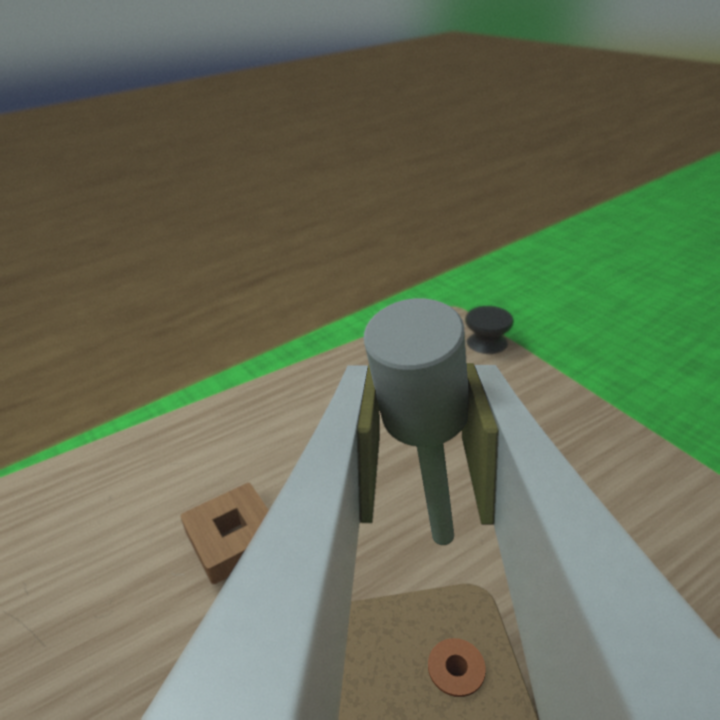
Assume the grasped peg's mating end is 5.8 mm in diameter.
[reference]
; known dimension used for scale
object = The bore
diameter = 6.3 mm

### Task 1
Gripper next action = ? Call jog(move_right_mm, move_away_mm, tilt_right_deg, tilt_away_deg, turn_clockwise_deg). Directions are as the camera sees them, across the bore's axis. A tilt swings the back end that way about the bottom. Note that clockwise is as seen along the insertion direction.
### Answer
jog(6.0, -11.2, 5, 11, 0)
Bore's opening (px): (456, 665)
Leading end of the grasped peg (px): (443, 535)
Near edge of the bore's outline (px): (455, 676)
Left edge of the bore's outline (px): (445, 663)
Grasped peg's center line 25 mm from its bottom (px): (435, 483)
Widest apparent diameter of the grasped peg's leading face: 22 px
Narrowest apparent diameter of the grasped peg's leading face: 20 px
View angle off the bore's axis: 28°
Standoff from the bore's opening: 42 mm
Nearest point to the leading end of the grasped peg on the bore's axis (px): (464, 576)
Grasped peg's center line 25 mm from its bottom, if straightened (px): (446, 467)
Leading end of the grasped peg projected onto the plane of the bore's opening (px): (438, 625)
